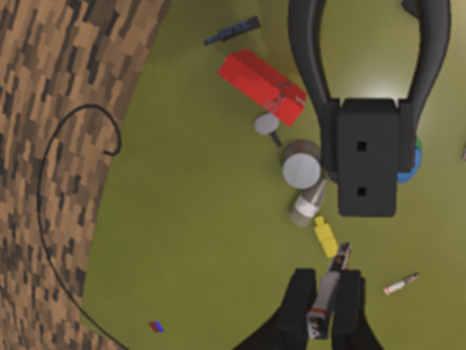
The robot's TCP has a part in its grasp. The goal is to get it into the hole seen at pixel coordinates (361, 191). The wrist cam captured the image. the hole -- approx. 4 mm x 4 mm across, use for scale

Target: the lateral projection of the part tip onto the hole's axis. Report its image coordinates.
(358, 226)
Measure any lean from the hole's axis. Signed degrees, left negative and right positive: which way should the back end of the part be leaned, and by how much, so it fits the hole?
+7°
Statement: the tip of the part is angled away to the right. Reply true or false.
true
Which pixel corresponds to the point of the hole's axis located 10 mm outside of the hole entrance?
(360, 201)
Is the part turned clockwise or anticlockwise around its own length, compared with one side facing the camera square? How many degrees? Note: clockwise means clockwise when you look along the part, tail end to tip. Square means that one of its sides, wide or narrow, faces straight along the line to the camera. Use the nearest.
Unclear from this view: somewhere between 3 degrees clockwise and 37 degrees anticlockwise. A closer look or another angle would help.
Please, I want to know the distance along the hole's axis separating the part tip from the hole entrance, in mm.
30 mm
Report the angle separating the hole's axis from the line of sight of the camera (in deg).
24 degrees
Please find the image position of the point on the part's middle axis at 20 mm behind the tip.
(333, 282)
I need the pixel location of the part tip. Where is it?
(345, 246)
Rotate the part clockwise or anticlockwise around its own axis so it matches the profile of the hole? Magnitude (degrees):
Unclear from this view: somewhere between 28 degrees clockwise and 12 degrees anticlockwise. I'd look again from closer, or from another side.
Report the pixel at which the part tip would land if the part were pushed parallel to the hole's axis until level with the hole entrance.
(351, 208)
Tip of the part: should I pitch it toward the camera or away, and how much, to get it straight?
Away, 5°
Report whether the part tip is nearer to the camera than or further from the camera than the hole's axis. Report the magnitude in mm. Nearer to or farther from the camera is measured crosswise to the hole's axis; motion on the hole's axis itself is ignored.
further, 9 mm
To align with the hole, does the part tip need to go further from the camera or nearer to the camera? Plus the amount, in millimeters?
nearer, 9 mm
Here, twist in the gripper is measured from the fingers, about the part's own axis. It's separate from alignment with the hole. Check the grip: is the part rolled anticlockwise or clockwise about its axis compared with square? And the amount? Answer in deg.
Unclear from this view: somewhere between 27 degrees clockwise and 13 degrees anticlockwise. I'd look again from closer, or from another side.
